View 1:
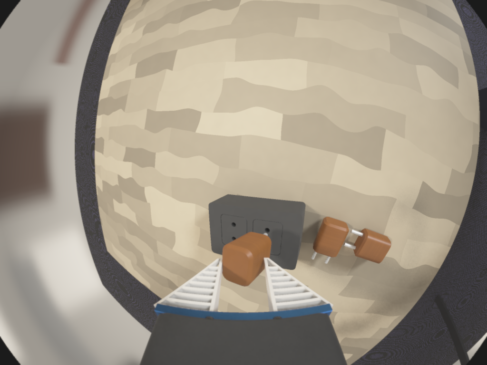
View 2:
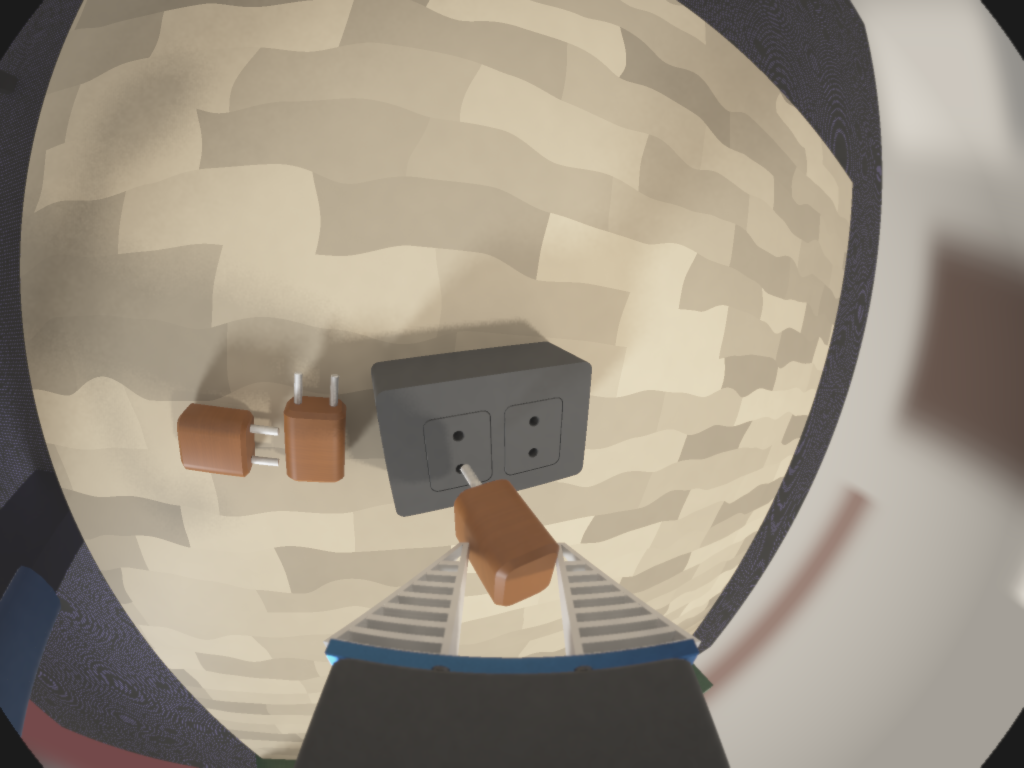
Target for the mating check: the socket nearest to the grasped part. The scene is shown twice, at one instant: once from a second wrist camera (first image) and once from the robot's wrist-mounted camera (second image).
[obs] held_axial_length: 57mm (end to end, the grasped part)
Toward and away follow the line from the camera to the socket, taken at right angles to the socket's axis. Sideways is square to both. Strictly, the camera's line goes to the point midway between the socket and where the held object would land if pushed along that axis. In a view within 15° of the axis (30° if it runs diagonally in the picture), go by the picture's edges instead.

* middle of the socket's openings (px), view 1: (266, 238)
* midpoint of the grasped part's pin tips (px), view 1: (264, 243)
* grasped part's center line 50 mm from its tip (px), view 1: (239, 263)
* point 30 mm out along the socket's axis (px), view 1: (258, 251)
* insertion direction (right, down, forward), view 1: [0.39, -0.17, 0.90]
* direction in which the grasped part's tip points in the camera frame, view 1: [0.48, -0.01, 0.88]
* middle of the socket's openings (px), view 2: (459, 452)
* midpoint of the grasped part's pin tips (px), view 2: (465, 482)
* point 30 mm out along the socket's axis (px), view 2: (479, 487)
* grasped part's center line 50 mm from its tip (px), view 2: (519, 567)
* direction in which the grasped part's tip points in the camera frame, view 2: [-0.48, -0.46, 0.75]
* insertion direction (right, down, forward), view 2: [-0.39, -0.34, 0.86]
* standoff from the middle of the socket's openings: 19.5 mm
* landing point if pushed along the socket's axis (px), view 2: (453, 461)
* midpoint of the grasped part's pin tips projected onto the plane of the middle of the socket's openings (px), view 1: (269, 235)
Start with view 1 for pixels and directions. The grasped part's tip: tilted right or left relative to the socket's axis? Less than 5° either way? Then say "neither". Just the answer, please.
right
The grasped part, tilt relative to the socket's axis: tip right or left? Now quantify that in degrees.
right, 9°
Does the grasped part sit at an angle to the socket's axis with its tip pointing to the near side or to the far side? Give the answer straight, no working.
far side
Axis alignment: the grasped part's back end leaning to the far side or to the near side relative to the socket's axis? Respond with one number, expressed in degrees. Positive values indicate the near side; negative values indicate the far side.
5
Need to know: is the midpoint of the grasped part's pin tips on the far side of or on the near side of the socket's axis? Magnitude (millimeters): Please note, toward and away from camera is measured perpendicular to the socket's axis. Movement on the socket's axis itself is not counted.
near side, 5.1 mm
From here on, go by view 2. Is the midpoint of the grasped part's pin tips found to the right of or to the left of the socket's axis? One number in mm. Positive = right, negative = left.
-4.6
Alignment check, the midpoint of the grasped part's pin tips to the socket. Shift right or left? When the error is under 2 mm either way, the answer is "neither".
right
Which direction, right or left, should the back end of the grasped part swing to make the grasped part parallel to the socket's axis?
left
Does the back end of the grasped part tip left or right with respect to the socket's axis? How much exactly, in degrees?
right, 3°
